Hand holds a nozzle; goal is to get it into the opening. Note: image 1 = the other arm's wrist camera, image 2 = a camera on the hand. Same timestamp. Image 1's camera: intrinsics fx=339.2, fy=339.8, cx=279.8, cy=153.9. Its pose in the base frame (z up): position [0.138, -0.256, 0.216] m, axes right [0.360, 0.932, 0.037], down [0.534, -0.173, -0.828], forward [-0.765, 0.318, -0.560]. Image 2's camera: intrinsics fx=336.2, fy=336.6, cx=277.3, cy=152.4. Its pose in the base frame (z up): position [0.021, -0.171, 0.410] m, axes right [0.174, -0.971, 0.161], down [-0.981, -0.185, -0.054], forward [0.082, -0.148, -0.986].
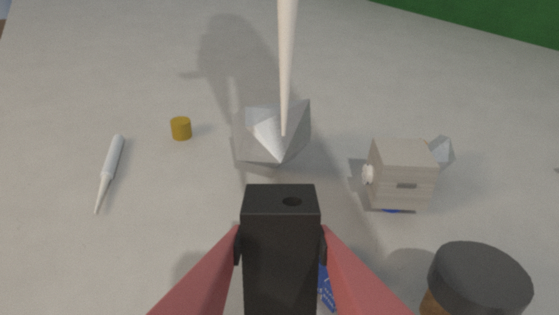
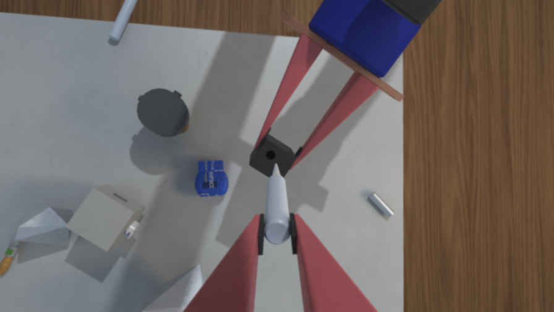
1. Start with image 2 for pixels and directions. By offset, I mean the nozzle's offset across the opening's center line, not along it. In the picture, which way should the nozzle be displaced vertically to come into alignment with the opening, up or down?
Up
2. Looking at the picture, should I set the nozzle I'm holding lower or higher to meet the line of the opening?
higher
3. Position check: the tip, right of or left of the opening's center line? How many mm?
right, 3 mm
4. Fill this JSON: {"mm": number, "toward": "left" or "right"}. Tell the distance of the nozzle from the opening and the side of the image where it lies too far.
{"mm": 3, "toward": "right"}
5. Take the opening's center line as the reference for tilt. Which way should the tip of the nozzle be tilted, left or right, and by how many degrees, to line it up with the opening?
Left, 3 degrees
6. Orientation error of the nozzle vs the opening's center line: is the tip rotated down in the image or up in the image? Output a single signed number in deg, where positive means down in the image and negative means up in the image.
-1
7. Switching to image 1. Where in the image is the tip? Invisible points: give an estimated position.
(283, 135)
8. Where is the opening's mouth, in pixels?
(292, 201)
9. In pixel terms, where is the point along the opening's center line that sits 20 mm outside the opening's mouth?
(292, 156)
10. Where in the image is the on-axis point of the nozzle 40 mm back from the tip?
(287, 26)
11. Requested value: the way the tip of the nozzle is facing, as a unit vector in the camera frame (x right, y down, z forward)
[-0.03, 0.96, 0.29]
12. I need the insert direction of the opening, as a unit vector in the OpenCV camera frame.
[0.00, 0.94, 0.34]
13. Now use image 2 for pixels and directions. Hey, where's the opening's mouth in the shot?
(270, 155)
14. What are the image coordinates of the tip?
(276, 164)
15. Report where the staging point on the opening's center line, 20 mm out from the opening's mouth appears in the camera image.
(271, 159)
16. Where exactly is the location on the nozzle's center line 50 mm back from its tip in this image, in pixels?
(276, 182)
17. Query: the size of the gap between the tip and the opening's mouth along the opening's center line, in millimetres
29 mm
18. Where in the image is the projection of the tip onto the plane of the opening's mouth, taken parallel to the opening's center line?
(274, 157)
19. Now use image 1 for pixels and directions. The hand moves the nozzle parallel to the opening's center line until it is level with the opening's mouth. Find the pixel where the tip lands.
(283, 201)
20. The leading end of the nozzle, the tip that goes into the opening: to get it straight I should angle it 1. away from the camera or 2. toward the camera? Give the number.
1
